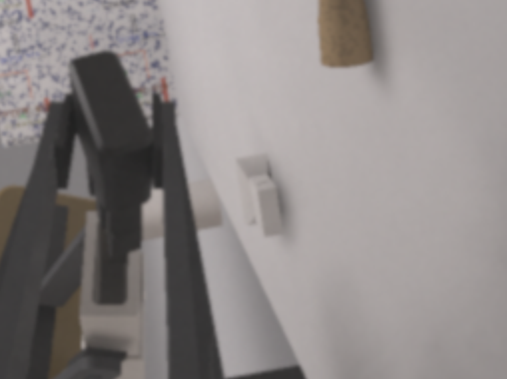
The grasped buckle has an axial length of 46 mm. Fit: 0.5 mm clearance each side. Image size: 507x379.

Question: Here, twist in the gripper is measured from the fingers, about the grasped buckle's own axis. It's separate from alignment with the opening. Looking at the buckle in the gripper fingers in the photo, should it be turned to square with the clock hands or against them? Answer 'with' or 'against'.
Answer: with
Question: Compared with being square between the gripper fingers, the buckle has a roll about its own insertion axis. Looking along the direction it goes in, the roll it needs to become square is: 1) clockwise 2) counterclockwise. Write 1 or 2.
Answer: 1
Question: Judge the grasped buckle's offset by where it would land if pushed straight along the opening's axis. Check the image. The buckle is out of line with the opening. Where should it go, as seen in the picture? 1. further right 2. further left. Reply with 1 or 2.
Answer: 2
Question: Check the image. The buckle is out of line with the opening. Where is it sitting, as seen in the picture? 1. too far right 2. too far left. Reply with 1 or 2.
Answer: 1
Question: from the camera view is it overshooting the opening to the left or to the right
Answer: to the right
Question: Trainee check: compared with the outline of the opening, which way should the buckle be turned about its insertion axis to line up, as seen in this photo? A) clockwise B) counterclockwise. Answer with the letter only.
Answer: A
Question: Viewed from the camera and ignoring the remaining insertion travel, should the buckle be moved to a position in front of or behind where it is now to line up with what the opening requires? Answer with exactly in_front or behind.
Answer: in_front
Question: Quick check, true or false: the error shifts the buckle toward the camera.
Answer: False
